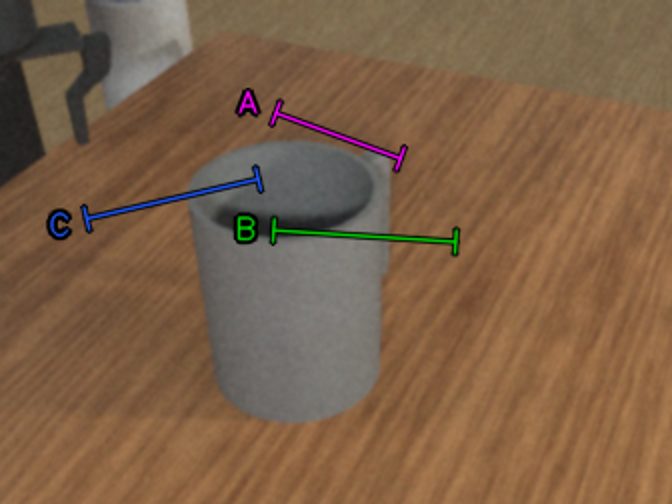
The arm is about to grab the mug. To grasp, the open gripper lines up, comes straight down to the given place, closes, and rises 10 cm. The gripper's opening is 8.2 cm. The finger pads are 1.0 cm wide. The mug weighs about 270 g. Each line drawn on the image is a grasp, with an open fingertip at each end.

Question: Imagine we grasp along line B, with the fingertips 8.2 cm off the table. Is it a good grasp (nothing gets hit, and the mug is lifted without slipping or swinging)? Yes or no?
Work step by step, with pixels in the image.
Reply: Open fingertips: (273, 230) and (455, 241)
Way in: clear.
The fingers overlap it by 2.2 cm from their tips.
Width at the pads: 0.4 cm
Once gripped, the pads press on it about 5° from head-on.
Weight: about 270 g
Center of mass: (300, 288), 3.8 cm horizontally from the middle of where it's gripped
The pads can hold that.
Answer: Yes
